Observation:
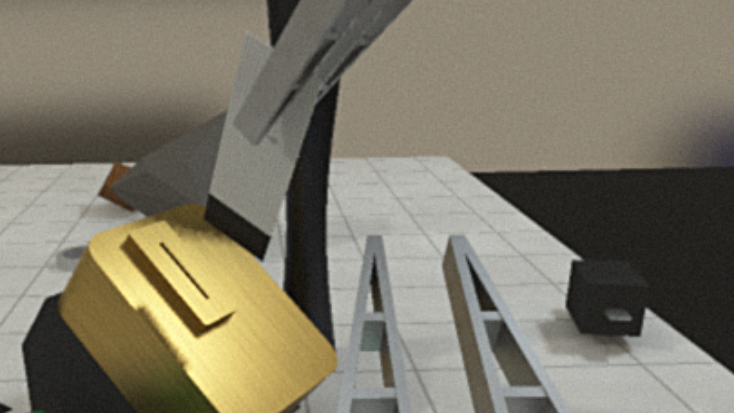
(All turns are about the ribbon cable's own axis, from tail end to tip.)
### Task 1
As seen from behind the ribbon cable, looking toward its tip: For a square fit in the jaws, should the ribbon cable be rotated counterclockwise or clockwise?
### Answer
clockwise
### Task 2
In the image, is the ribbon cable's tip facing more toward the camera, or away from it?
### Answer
away
